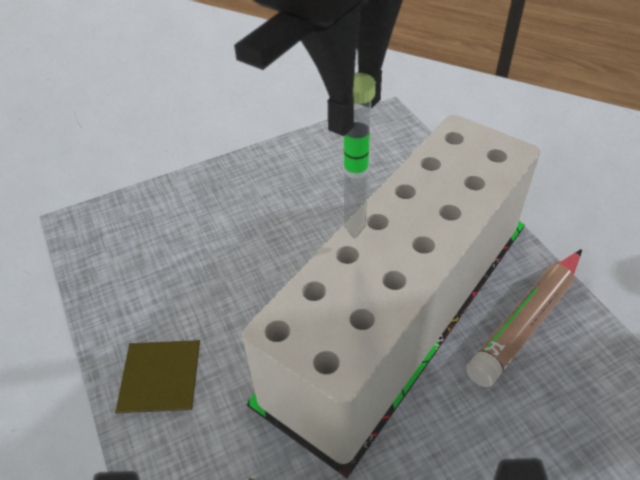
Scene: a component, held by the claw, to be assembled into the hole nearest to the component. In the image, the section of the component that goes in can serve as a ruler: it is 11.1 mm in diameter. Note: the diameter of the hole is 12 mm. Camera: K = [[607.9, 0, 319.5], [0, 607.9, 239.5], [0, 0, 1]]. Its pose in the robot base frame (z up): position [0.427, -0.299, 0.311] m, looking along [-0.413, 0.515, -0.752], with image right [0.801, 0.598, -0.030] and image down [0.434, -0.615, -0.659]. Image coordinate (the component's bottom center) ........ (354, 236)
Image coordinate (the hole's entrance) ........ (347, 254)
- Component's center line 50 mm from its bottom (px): (356, 162)
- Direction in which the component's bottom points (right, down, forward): [0.03, 0.66, 0.75]
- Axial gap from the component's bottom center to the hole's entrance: 7.5 mm
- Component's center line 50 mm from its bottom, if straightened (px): (356, 162)
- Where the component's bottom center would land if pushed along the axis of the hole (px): (354, 246)

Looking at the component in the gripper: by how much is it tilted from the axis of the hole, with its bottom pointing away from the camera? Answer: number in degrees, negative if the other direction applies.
0

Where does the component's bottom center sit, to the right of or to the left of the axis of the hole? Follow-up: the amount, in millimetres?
Right, 3.6 mm

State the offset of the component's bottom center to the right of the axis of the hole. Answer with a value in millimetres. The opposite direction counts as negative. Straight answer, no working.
3.6

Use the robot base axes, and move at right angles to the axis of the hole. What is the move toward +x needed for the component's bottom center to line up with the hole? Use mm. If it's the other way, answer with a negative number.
0.4

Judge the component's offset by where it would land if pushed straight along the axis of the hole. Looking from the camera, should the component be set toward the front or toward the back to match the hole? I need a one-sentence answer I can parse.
It should be set toward the front.

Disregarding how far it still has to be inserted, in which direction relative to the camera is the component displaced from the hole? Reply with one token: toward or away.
away

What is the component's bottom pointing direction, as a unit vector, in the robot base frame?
[0.00, 0.00, -1.00]

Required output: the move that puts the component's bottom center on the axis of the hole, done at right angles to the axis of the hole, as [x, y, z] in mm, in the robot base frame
[0.4, -7.0, 0.0]

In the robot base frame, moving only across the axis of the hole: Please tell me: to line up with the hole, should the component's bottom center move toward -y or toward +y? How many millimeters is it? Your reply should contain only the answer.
-y, 7.0 mm
